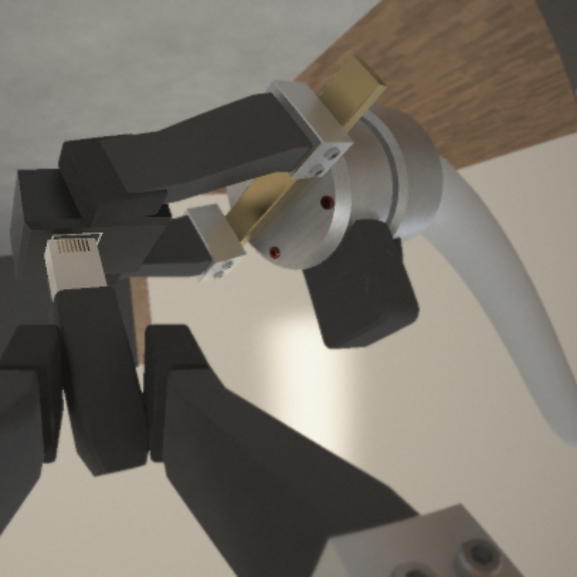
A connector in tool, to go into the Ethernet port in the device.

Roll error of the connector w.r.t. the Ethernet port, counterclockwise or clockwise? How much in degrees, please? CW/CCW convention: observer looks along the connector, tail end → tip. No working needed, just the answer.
1° clockwise
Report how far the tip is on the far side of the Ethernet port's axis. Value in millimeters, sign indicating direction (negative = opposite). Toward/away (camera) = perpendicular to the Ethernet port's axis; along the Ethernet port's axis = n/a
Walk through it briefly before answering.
Tip at x=69, y=245, Ethernet port at x=74, y=242
Gap along the axis ≈ 3.1 mm
Pushed straight in, it lands at x=67, y=235
Its miss has a component of 8.4 px to the near side
Scale that way ≈ 2.05 px/mm
Offset = 8.4 / 2.05 = 4.1 mm
Answer: -4.1
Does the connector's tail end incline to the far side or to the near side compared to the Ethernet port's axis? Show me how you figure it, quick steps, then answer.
If it were straight, the connector would be seen about 60° from end-on
It's seen about 57° from end-on
Its tail end leans 60 - 57 = 3° to the near side, so its tip points to the far side
Answer: near side
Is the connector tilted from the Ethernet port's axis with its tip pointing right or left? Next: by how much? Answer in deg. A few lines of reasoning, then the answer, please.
Tip at x=69, y=245
50 mm back along its center line: x=115, y=452
If it were straight, that would be at x=112, y=453
The difference has a component of 2.9 px right
At about 4.85 px/mm, that's 2.9 / 4.85 = 0.6 mm
Its tail end leans asin(0.6 / 50) = 1° that way, so its tip points left
Answer: 1° left
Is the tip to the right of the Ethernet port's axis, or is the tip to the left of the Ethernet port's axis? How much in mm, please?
1.6 mm left
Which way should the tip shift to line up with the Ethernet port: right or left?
right
